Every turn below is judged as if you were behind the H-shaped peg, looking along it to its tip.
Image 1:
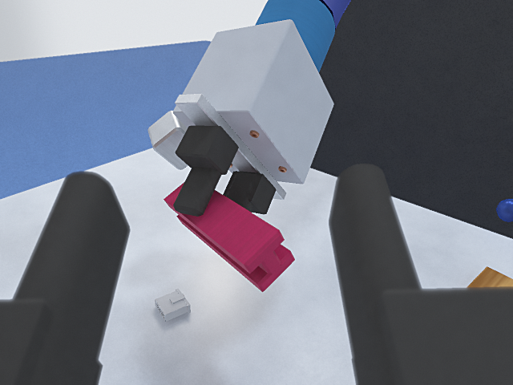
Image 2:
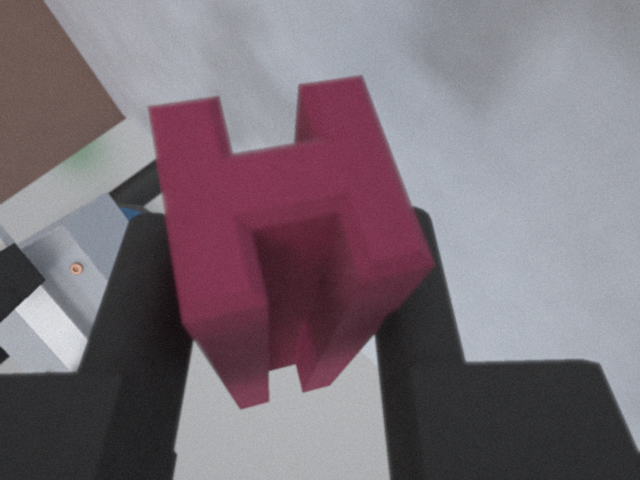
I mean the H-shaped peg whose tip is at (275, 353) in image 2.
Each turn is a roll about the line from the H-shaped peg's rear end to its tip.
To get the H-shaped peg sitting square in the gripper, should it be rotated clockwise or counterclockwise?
clockwise
